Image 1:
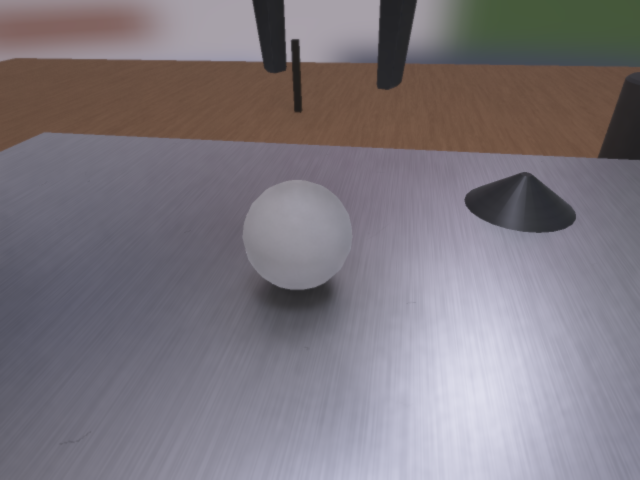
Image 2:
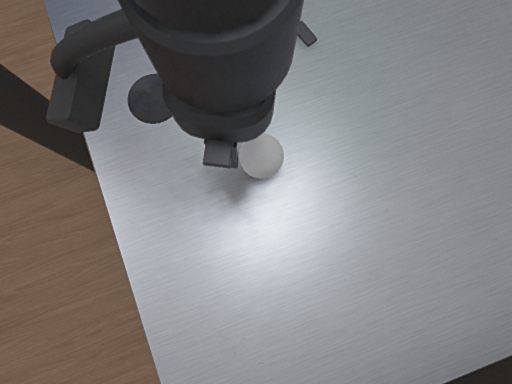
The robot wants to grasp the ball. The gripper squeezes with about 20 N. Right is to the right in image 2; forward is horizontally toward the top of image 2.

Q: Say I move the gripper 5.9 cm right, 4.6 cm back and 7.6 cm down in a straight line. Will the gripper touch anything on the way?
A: Yes
